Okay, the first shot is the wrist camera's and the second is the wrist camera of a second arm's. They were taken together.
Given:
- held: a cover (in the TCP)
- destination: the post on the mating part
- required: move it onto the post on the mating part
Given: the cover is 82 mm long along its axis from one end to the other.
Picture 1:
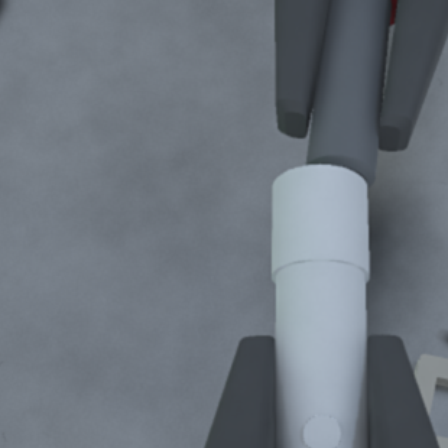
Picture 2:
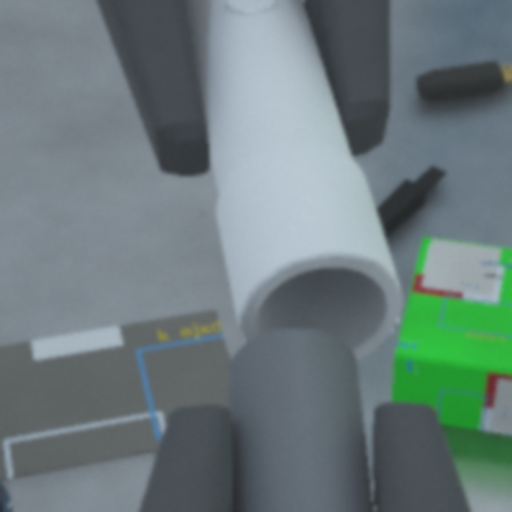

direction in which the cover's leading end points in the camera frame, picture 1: [-0.02, -0.96, 0.27]
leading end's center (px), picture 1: (319, 187)
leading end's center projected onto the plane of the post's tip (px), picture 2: (324, 341)
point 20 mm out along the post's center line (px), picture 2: (282, 232)
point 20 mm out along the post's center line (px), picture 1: (329, 273)
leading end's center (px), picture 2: (322, 317)
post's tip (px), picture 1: (339, 181)
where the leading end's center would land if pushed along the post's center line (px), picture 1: (321, 171)
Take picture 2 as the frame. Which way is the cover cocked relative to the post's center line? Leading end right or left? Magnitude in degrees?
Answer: 7° right
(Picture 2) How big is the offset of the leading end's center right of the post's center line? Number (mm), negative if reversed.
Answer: 3.7
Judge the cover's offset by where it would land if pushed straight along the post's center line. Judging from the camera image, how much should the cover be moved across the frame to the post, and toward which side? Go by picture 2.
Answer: 3.7 mm toward the left
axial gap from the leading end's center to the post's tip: 3.5 mm
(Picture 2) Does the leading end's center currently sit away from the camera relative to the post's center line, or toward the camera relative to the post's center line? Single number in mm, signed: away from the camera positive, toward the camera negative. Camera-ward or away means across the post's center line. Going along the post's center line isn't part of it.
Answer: -2.9
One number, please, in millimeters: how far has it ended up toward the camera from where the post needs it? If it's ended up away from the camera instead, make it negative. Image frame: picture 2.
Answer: +2.9 mm
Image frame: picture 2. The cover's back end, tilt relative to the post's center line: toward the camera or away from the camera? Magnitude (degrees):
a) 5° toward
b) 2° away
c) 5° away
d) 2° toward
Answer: b
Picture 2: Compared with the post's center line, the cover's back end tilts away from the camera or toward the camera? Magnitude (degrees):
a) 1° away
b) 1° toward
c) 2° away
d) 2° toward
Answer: c
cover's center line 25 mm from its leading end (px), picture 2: (284, 172)
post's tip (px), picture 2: (292, 361)
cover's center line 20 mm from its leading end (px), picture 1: (320, 284)
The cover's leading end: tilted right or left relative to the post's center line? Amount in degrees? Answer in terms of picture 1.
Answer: 7° left
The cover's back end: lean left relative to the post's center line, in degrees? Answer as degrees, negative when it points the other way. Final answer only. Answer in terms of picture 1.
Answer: -7
